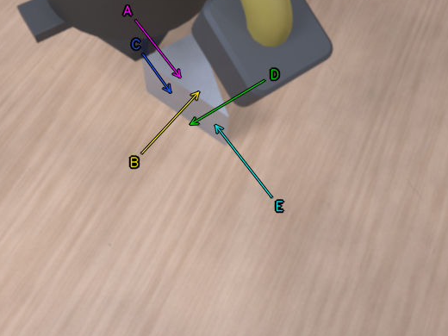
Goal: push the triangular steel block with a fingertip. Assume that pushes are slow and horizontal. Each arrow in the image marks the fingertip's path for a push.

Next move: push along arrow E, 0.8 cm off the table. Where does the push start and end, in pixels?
From (271, 197) to (215, 125)

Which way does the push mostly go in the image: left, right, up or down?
up

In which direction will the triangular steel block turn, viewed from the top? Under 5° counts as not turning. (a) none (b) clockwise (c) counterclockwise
a
